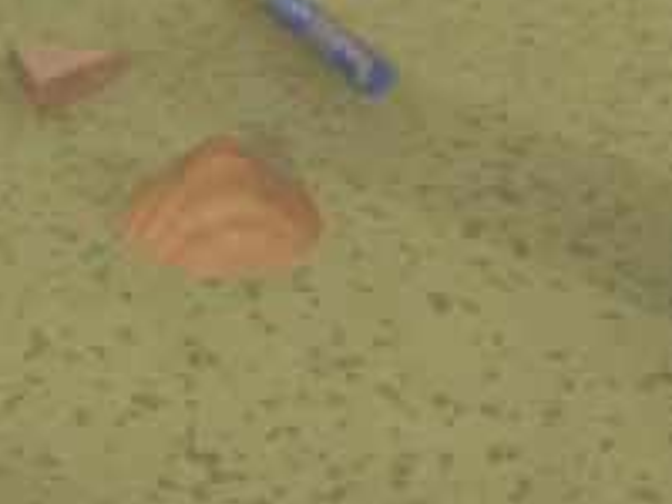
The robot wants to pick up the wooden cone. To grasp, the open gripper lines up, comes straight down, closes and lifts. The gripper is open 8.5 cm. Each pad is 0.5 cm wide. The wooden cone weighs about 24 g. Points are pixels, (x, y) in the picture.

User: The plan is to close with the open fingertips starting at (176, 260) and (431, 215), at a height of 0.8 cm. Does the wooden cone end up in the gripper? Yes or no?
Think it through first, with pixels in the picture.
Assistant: Way in: clear.
Between the pads: nothing. They close 0.2 cm to the side of it.
Answer: No
